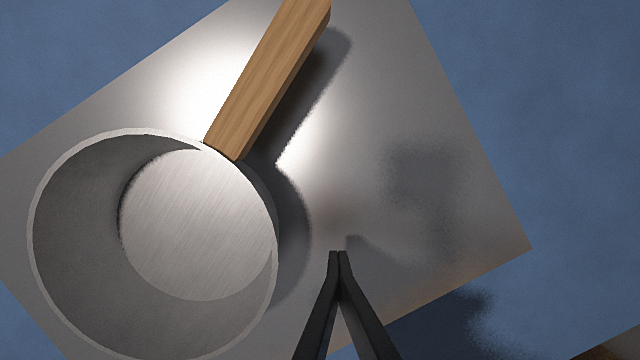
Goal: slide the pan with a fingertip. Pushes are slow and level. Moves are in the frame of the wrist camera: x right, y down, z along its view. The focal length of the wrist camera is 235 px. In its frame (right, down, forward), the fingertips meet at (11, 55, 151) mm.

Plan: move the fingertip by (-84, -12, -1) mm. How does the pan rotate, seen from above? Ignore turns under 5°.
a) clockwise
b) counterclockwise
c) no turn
c

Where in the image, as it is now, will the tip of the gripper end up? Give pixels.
(205, 247)

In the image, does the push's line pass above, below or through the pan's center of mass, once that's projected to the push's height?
Through it

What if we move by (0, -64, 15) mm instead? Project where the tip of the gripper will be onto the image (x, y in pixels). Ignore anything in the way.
(335, 166)

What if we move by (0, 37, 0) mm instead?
(337, 323)

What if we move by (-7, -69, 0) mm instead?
(325, 157)

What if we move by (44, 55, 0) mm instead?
(405, 351)

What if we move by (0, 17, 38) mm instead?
(333, 269)

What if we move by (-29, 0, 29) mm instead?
(296, 251)
